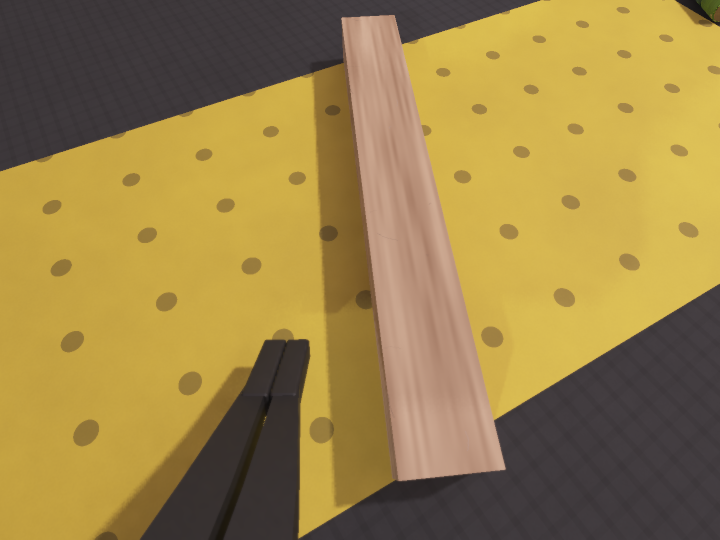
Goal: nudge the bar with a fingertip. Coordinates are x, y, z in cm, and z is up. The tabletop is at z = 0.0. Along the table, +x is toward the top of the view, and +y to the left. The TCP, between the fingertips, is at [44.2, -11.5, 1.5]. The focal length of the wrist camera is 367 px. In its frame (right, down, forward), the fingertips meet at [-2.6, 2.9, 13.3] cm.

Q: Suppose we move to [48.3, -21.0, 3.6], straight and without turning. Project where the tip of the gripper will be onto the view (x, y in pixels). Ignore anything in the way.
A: [549, 221]

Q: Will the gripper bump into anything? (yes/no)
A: yes

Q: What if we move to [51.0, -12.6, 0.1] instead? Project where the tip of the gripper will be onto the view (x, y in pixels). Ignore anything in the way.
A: [327, 217]

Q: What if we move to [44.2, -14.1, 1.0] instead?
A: [360, 352]

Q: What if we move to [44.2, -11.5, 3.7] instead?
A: [274, 328]
